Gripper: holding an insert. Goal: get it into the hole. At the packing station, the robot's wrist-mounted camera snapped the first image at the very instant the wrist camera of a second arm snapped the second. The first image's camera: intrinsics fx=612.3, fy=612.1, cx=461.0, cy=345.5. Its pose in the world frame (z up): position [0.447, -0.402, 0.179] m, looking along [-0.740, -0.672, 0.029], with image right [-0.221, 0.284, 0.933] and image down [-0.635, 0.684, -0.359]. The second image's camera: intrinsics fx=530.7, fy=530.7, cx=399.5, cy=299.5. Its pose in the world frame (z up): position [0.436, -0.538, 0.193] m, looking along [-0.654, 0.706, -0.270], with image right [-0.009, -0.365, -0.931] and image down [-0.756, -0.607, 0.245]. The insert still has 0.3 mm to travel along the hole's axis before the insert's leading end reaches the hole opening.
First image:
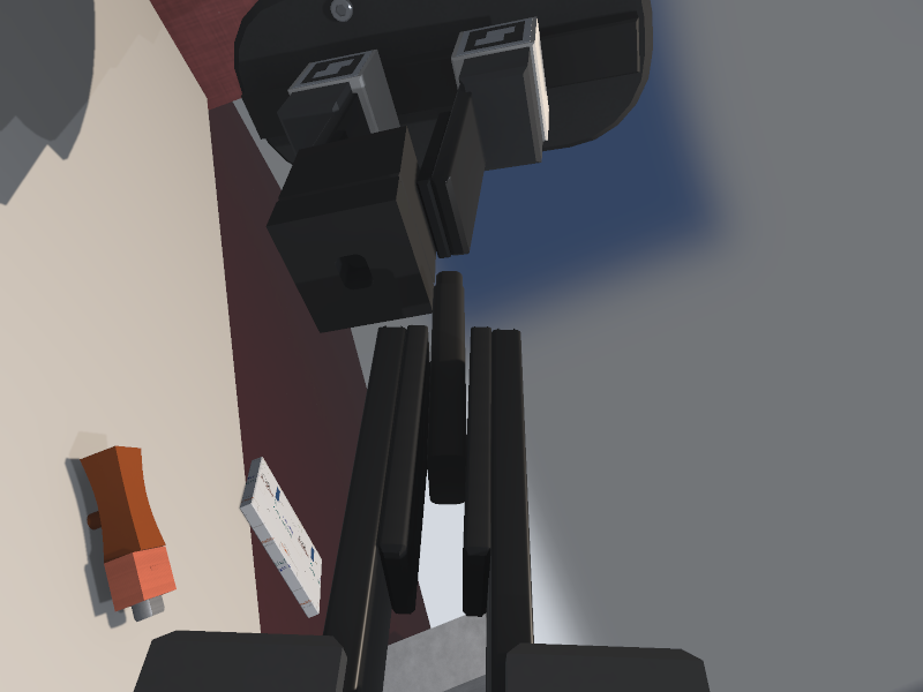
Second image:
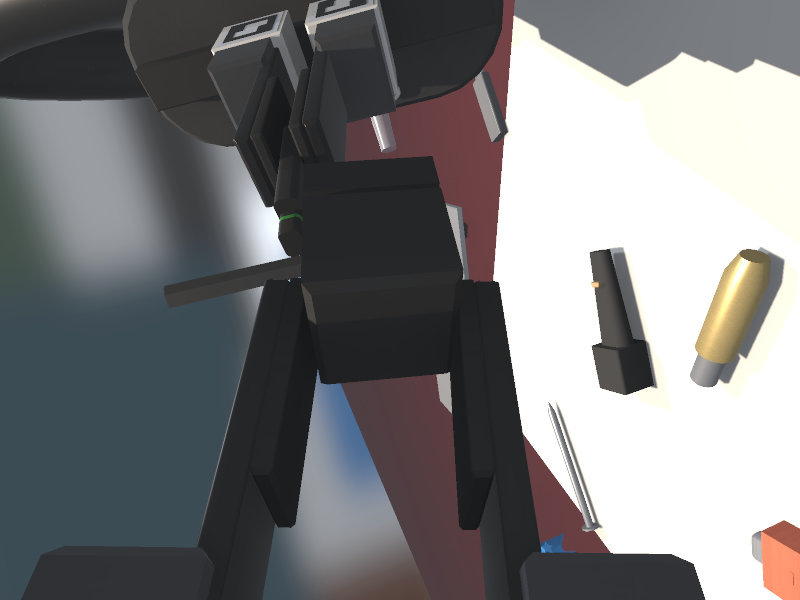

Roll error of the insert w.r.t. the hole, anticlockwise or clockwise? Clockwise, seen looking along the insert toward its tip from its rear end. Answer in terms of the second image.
clockwise
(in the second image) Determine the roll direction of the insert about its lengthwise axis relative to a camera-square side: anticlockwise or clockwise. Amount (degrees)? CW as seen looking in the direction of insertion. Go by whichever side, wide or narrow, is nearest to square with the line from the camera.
clockwise, 24.4°
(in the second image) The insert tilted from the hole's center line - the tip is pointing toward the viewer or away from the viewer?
toward
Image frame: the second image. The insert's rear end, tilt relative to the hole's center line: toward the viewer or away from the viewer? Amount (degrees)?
away, 3.5°
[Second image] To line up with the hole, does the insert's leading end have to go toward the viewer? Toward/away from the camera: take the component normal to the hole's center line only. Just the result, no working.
yes
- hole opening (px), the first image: (354, 272)
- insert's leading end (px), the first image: (449, 284)
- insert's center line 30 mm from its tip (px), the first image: (447, 465)
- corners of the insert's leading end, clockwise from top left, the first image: (435, 270), (462, 270), (462, 297), (436, 297)
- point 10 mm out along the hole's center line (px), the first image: (345, 318)
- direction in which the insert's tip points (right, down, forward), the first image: [-0.01, -0.72, 0.69]
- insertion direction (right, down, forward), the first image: [-0.01, -0.68, 0.74]
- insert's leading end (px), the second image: (293, 243)
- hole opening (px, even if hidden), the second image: (371, 215)
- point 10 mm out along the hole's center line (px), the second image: (367, 177)
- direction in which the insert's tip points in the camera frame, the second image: [0.10, 0.69, -0.72]
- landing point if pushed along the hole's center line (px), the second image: (292, 245)
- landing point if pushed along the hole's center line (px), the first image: (449, 283)
